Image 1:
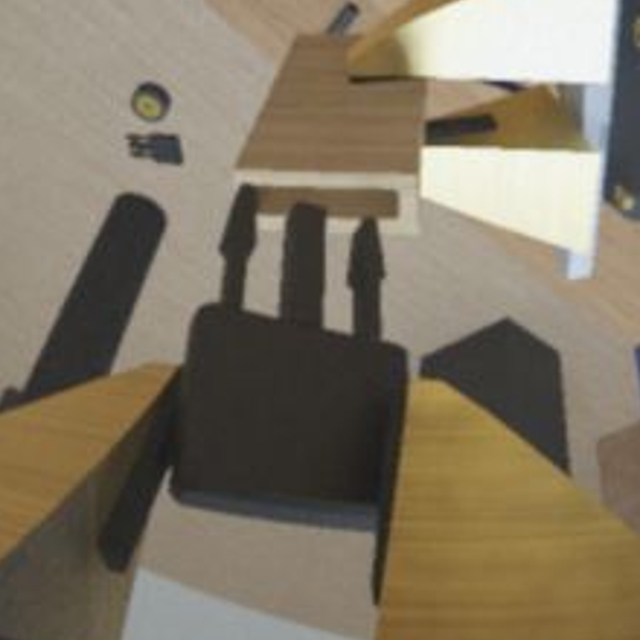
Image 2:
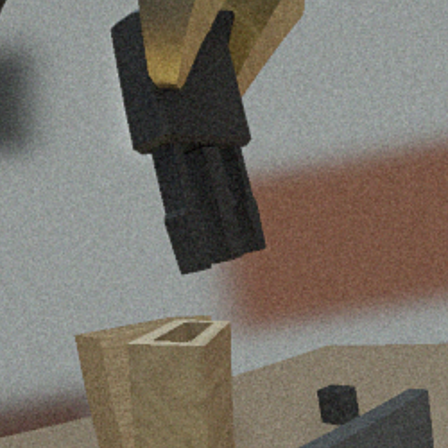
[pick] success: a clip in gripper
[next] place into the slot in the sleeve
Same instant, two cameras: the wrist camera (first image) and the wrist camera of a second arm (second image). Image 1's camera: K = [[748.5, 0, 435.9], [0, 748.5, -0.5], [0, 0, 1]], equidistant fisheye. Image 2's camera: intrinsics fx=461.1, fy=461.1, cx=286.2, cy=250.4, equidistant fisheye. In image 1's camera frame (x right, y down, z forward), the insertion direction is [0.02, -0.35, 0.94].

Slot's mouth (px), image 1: (325, 203)
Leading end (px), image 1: (305, 211)
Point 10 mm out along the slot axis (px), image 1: (315, 244)
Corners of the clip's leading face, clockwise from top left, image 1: (242, 180), (379, 219), (364, 239), (231, 202)
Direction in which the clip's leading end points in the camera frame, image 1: [-0.08, -0.56, 0.83]
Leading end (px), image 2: (227, 260)
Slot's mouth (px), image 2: (187, 330)
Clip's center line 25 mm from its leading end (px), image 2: (191, 114)
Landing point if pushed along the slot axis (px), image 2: (228, 330)
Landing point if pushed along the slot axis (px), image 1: (319, 164)
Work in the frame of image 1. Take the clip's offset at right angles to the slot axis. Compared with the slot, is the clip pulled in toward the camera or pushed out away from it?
Pulled in
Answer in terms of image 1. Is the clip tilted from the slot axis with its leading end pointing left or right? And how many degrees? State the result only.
Left, 9°
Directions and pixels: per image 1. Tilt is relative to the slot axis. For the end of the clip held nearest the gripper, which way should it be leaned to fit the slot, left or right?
left
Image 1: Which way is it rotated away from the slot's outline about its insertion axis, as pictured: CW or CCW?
CW
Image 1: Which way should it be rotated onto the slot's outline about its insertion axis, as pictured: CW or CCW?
CCW
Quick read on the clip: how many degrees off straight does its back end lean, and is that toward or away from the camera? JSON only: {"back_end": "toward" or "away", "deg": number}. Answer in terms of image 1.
{"back_end": "away", "deg": 12}
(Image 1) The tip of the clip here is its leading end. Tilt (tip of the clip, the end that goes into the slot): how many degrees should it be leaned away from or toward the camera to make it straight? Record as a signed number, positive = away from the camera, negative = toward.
12°
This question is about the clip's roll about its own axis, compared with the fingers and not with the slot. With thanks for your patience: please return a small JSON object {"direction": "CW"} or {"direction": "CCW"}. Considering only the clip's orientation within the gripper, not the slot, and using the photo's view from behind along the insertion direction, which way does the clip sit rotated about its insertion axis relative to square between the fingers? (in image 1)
{"direction": "CW"}
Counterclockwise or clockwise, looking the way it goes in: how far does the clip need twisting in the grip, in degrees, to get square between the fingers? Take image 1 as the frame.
counterclockwise, 28 degrees
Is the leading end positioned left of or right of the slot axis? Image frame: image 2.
Right
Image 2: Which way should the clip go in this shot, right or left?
It should go left.
